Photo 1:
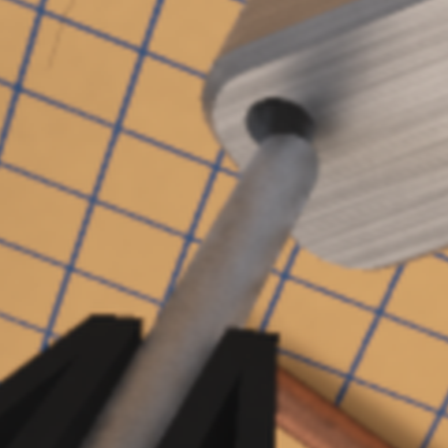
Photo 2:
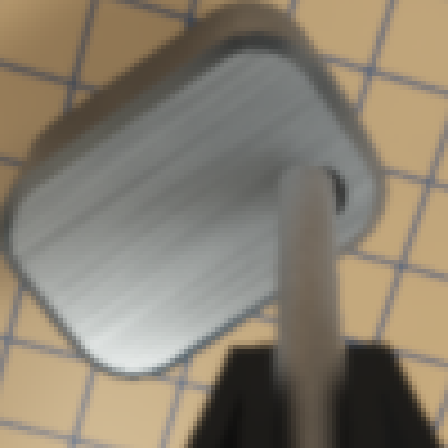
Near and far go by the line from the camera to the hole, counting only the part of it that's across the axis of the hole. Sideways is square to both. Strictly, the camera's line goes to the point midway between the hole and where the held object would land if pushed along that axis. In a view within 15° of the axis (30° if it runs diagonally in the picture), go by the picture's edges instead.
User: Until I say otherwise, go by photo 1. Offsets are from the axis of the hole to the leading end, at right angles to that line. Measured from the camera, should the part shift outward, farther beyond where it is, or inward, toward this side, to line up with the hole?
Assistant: Inward
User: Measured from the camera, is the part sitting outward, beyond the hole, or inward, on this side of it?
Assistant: Outward
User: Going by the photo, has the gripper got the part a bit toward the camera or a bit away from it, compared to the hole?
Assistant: A bit away from the camera, 1.5 mm.
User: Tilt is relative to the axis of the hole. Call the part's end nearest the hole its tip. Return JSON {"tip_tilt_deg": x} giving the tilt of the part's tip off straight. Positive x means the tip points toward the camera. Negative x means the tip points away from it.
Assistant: {"tip_tilt_deg": -16}
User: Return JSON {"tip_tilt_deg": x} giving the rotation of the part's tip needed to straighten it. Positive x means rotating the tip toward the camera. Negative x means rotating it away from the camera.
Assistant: {"tip_tilt_deg": 16}
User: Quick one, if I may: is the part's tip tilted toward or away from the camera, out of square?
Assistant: Away
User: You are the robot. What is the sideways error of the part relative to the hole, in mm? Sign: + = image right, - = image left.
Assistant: +2.3 mm
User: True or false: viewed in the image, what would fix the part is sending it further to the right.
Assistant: False
